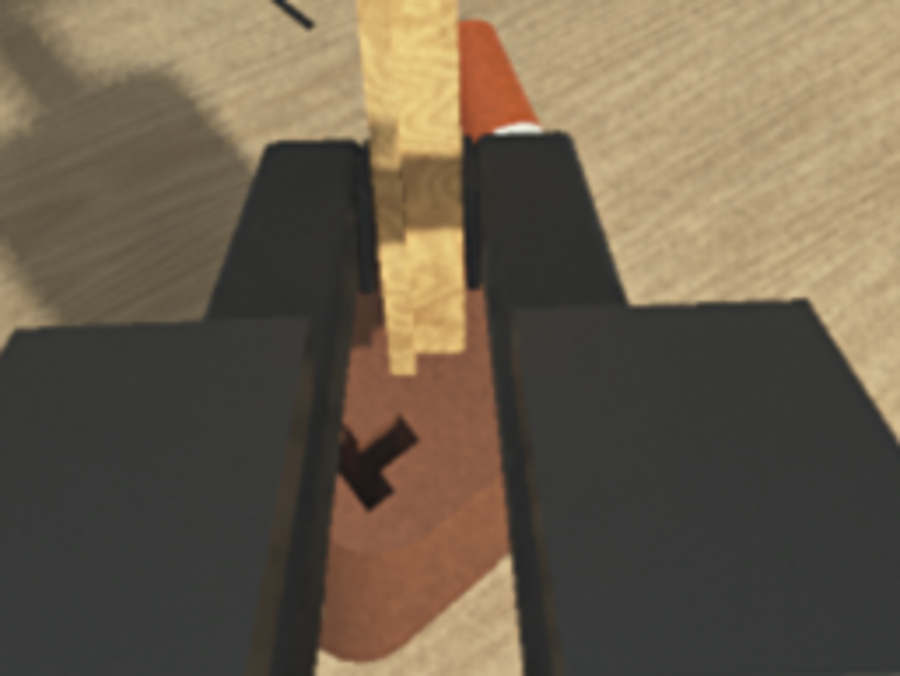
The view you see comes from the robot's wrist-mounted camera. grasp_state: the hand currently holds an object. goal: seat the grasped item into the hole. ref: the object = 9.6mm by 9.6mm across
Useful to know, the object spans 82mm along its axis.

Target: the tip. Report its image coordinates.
(427, 340)
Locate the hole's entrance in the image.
(376, 451)
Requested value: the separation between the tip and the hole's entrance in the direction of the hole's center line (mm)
6.0 mm
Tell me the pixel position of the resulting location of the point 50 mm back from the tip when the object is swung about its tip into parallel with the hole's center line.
(459, 148)
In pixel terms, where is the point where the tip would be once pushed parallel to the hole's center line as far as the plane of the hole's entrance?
(424, 358)
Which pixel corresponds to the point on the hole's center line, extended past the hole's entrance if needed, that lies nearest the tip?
(378, 436)
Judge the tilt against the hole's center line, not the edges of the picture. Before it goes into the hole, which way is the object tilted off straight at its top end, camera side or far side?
Far side
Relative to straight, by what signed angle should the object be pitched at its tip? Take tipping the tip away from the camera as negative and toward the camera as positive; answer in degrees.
-8°
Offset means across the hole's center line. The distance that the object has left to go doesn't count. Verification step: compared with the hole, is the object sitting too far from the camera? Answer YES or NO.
YES
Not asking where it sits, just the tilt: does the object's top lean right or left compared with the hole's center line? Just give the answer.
left
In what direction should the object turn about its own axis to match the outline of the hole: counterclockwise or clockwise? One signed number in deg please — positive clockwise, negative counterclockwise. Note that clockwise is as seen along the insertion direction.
-37
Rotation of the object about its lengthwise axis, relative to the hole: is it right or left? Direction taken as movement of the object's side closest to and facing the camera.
left
